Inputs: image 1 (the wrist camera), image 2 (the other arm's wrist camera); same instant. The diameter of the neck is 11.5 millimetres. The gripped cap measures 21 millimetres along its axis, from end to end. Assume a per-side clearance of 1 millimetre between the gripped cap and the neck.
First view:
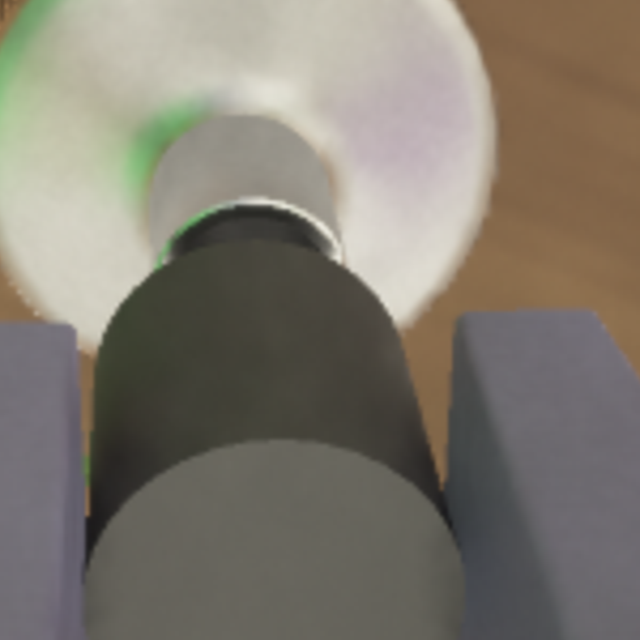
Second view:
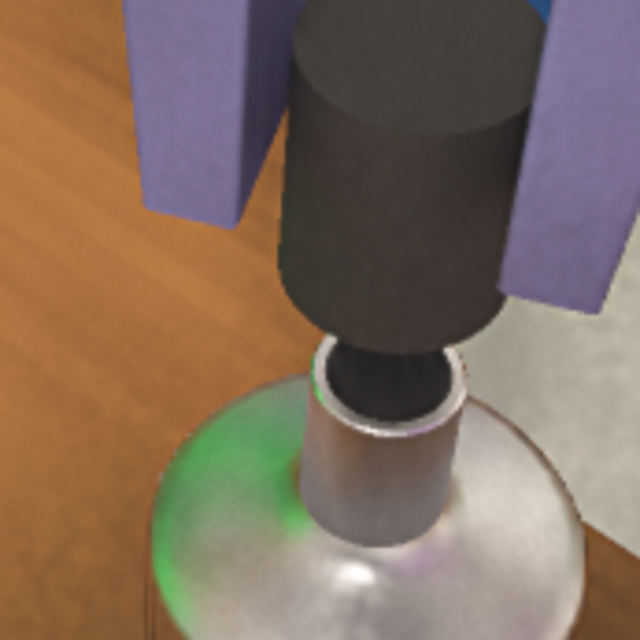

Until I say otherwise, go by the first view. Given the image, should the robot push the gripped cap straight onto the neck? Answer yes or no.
Yes. It's lined up and straight, so guide it straight on.
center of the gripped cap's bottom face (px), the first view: (249, 381)
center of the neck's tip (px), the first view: (251, 293)
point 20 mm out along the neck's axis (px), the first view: (272, 469)
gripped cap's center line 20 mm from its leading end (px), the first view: (273, 598)
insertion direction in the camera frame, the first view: [-0.01, -0.48, 0.88]
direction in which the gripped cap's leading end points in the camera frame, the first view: [-0.01, -0.48, 0.88]
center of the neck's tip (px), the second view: (388, 372)
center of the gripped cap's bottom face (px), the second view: (393, 267)
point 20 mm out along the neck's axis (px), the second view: (415, 180)
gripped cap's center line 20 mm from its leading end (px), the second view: (422, 51)
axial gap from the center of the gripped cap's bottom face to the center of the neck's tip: 11.1 mm
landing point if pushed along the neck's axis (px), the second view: (380, 368)
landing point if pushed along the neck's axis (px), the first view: (239, 292)
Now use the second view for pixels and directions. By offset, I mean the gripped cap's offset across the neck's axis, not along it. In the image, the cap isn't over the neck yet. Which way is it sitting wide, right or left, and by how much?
Left, 0.6 mm
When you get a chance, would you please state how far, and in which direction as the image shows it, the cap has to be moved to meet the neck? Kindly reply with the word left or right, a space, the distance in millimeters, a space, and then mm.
right 0.6 mm
